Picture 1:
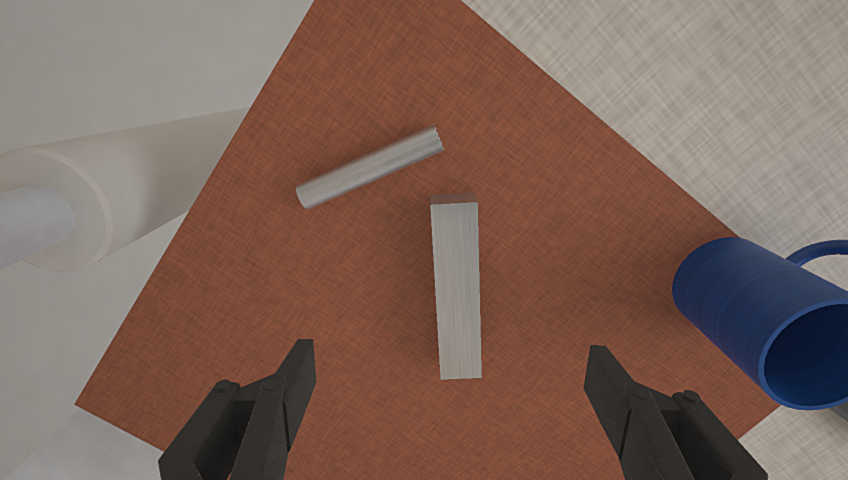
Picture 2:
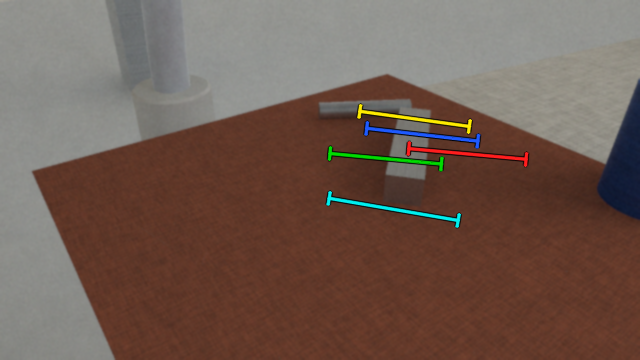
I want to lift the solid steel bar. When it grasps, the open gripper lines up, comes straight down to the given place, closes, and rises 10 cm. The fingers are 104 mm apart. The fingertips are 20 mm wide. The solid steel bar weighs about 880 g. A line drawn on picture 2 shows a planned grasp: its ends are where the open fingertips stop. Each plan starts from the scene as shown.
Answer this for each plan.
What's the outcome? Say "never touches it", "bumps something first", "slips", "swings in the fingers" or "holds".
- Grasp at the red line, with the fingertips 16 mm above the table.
bumps something first
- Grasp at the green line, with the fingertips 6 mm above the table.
holds
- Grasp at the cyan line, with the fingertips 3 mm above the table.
never touches it
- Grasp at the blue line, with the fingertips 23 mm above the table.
holds
